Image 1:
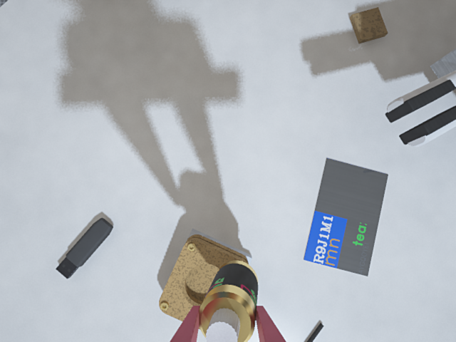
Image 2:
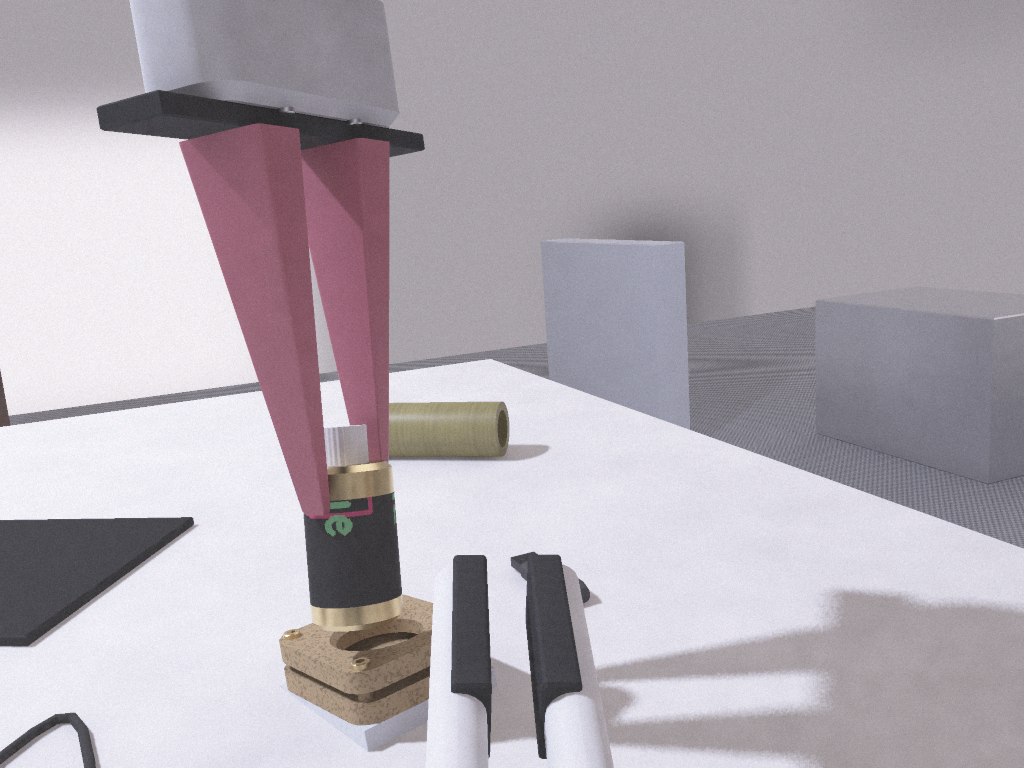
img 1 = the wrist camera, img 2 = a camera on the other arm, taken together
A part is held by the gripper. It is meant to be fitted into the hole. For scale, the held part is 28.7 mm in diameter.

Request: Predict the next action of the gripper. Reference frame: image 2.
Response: Tilt the part's tail end 5.1° to the left and 6.6° nearer to the camera, pivoting on its leading end. Shift the part 6.2 mm to the right and 23.0 mm further from the camera. Then guide it straight in.
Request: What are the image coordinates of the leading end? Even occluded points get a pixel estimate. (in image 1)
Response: x=237, y=280
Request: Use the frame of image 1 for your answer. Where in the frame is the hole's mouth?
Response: x=205, y=285
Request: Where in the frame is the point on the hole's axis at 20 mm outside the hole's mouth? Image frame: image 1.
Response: x=202, y=299
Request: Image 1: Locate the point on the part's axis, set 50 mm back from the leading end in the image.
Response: x=225, y=322
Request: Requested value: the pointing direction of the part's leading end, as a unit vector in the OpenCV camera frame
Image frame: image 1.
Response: [0.14, -0.01, 0.99]
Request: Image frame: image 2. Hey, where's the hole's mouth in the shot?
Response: x=379, y=630
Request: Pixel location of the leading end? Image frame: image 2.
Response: x=358, y=621
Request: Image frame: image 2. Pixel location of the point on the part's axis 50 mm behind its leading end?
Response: x=346, y=463
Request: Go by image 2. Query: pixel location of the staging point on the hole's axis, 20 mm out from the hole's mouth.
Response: x=369, y=574
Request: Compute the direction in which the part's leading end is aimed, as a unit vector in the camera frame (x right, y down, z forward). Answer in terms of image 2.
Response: [0.08, 1.00, -0.02]
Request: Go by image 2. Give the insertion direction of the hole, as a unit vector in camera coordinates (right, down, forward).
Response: [0.14, 0.98, 0.11]
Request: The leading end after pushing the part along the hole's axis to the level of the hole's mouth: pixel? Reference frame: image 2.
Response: x=364, y=658
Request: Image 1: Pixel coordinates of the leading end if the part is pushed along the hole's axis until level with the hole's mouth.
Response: x=236, y=273
